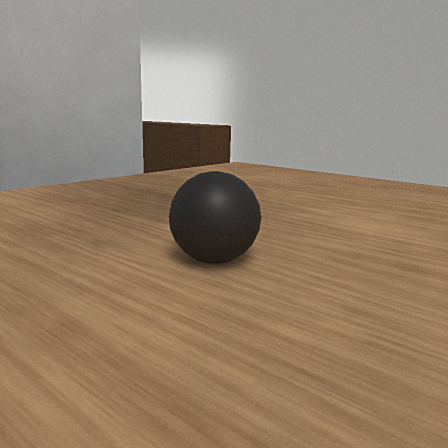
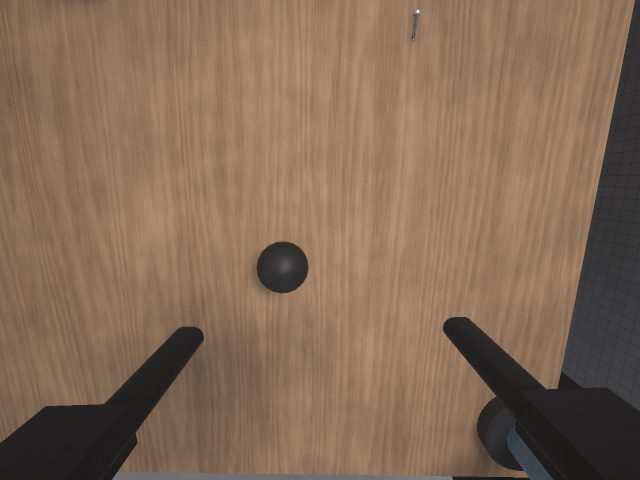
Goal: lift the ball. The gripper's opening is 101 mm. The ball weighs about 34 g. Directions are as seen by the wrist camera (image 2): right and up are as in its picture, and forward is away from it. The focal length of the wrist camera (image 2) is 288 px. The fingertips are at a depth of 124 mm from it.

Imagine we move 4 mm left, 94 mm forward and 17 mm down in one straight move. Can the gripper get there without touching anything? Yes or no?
Yes

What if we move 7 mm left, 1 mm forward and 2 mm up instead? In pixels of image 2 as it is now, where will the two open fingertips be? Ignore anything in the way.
(189, 328) and (423, 320)

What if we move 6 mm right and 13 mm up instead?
(219, 303) and (455, 294)

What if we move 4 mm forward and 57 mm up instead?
(209, 202) and (437, 193)

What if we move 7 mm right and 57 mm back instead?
(136, 414) and (577, 400)
